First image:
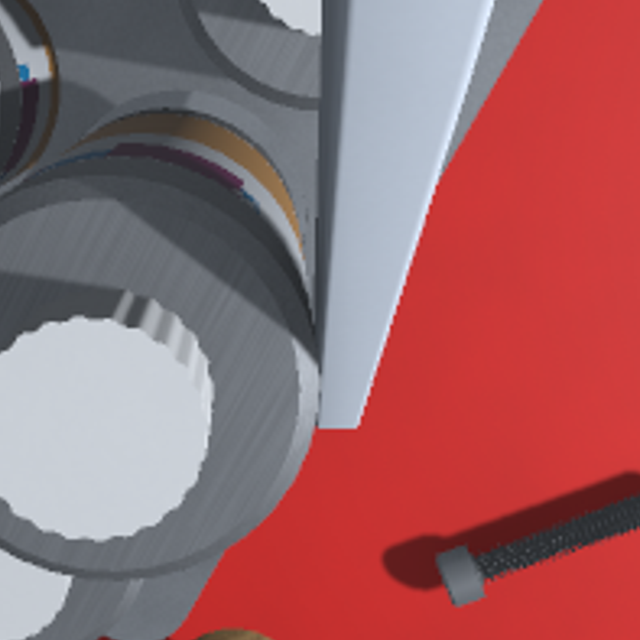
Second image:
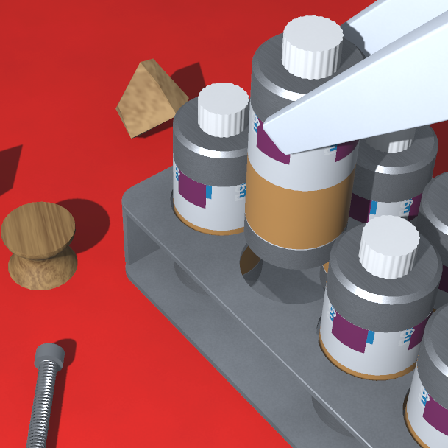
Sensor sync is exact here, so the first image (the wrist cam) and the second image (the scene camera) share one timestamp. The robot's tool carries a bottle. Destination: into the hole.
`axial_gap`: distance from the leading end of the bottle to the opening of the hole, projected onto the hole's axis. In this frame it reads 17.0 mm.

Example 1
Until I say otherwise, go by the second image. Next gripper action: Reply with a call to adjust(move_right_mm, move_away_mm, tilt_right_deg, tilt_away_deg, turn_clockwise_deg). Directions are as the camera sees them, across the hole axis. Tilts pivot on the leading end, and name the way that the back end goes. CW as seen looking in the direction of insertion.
adjust(0.2, -0.5, 0, 0, 0)

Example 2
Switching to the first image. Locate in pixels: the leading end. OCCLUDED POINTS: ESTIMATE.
(171, 235)

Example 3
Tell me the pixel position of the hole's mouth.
(181, 217)

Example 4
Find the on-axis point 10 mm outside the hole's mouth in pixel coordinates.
(177, 226)

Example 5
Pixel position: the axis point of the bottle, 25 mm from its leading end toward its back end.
(159, 264)

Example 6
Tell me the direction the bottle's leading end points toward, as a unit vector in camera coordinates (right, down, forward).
[-0.01, -0.26, 0.97]

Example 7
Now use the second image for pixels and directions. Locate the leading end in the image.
(294, 235)

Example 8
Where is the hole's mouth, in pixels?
(292, 263)

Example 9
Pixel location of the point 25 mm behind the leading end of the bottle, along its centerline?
(298, 191)

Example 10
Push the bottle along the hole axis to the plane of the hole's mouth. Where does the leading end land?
(291, 262)

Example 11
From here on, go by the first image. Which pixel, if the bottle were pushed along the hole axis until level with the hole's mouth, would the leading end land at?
(179, 219)

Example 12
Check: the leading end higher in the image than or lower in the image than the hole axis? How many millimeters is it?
0.3 mm lower

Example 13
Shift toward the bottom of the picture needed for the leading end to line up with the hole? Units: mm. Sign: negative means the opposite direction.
-0.3
